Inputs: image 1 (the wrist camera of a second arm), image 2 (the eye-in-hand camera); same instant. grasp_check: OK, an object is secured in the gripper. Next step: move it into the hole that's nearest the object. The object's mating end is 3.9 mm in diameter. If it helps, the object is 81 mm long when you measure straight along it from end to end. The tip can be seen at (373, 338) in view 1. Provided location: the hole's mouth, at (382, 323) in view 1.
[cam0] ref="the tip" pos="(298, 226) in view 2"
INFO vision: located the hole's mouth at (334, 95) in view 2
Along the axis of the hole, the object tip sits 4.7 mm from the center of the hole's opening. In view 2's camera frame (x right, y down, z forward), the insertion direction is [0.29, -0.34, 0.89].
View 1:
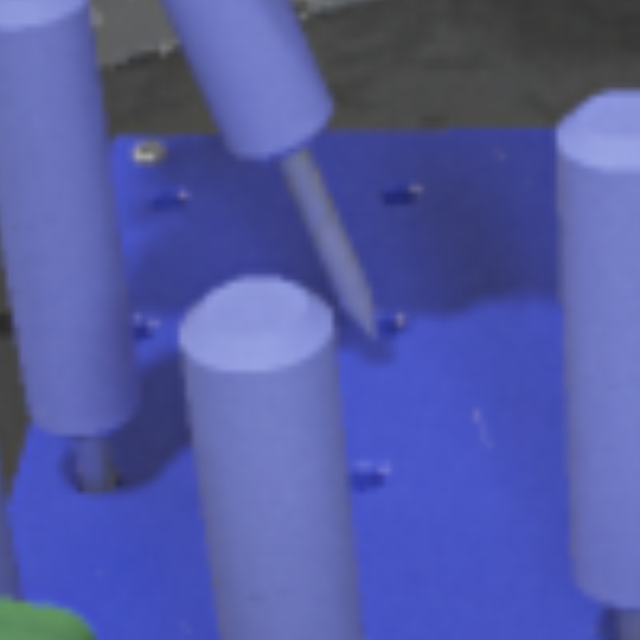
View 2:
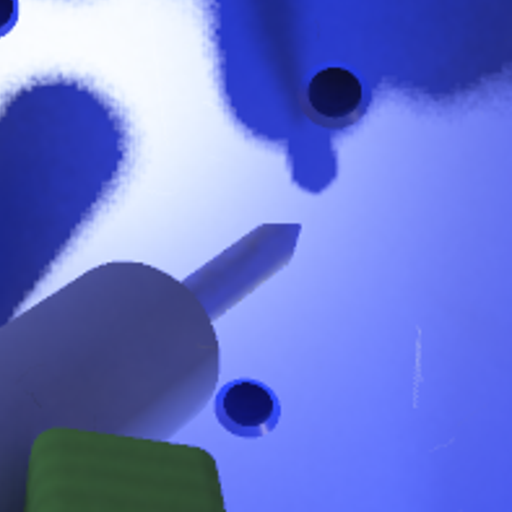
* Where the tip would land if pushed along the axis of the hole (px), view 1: (376, 372)
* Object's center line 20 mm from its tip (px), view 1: (311, 196)
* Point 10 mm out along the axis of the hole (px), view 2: (323, 133)

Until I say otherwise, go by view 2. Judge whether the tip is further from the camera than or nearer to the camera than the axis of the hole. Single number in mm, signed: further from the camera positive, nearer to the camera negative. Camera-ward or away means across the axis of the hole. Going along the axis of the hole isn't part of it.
10

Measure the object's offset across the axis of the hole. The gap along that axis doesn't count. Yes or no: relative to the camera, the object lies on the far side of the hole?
Yes
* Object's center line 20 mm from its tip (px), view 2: (195, 302)
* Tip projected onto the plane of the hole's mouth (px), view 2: (303, 206)

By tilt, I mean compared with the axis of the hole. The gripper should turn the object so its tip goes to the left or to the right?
So the tip goes to the left.

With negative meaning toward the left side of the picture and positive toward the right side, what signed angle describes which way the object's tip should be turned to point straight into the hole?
-16°
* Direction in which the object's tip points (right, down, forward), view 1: [0.27, 0.76, 0.59]
